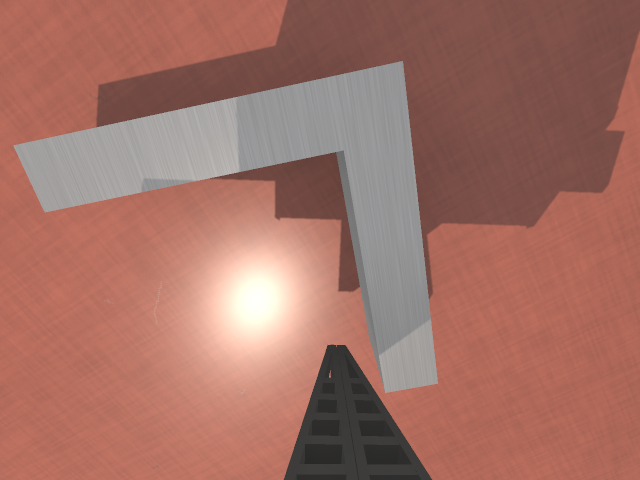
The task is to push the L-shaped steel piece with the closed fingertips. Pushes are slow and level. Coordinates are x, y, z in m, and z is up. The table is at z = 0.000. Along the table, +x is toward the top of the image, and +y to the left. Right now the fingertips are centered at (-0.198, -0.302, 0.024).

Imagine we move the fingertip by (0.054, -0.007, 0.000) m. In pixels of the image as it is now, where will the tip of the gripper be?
(364, 188)

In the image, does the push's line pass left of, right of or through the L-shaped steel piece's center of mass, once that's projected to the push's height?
Right of it

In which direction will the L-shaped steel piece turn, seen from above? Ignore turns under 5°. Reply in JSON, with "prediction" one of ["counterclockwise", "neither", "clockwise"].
{"prediction": "counterclockwise"}
